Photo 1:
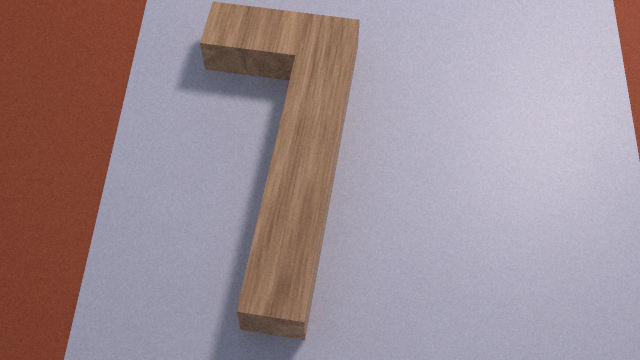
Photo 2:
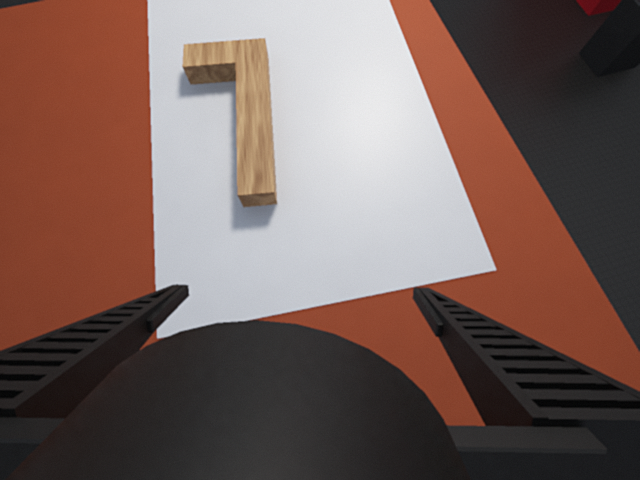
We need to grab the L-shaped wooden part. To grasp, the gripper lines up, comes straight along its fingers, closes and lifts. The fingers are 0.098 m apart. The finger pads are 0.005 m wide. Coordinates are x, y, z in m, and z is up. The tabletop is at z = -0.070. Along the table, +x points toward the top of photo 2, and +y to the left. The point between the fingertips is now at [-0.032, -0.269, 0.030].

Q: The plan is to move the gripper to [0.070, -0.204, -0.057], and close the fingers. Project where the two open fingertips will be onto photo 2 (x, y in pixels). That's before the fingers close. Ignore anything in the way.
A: [165, 186] and [289, 187]

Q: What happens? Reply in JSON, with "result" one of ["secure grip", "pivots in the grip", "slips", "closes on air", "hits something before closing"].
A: {"result": "secure grip"}

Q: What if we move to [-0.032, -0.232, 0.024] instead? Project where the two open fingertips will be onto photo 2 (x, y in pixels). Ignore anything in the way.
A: [115, 292] and [329, 295]

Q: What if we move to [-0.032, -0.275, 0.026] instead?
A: [208, 290] and [425, 293]

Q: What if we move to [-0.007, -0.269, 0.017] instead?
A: [205, 246] and [401, 248]

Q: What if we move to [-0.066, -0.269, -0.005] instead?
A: [205, 370] and [401, 373]

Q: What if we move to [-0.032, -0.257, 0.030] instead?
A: [162, 290] and [385, 292]

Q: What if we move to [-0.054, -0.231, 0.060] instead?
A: [36, 335] and [328, 339]

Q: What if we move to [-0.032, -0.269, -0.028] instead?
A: [224, 310] and [388, 313]

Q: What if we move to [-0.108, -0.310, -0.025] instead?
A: [290, 459] and [482, 463]
